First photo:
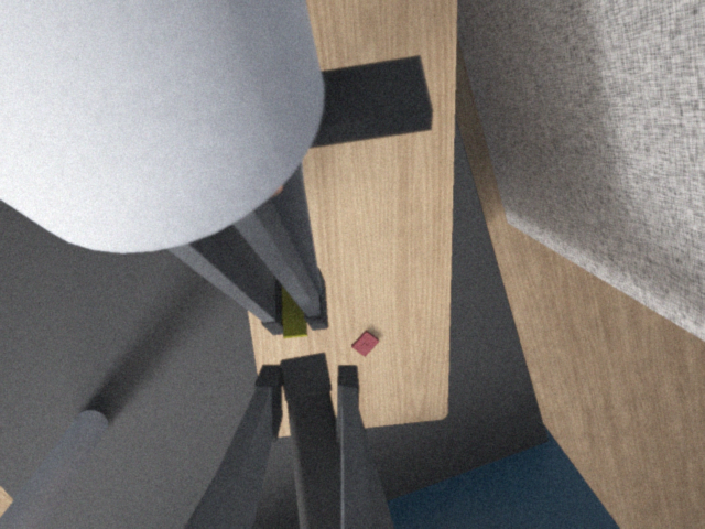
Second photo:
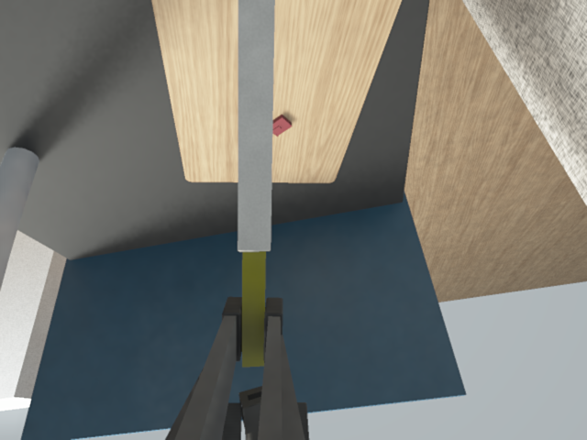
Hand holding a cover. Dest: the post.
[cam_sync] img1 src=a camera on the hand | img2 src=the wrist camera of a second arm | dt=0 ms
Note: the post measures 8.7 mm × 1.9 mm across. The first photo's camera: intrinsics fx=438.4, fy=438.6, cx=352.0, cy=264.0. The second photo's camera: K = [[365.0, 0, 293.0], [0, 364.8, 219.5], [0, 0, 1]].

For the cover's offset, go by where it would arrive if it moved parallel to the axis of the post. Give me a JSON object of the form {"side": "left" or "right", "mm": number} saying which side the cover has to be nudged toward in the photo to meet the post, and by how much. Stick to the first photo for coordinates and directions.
{"side": "left", "mm": 2.1}
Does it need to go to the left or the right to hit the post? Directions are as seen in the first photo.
left
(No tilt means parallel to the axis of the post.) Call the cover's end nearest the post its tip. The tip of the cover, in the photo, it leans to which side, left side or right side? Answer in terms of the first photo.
left
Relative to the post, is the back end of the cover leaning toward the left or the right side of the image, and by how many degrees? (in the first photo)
Toward the right side, 7 degrees
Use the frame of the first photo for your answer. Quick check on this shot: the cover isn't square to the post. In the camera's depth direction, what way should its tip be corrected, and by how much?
Away from the camera, 8°
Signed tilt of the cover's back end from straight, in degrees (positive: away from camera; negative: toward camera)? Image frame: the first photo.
+8°
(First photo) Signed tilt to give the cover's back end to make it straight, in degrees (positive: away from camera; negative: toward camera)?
-8°
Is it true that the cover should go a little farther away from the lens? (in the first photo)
Yes
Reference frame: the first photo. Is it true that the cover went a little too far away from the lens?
No
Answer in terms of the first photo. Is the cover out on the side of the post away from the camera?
No
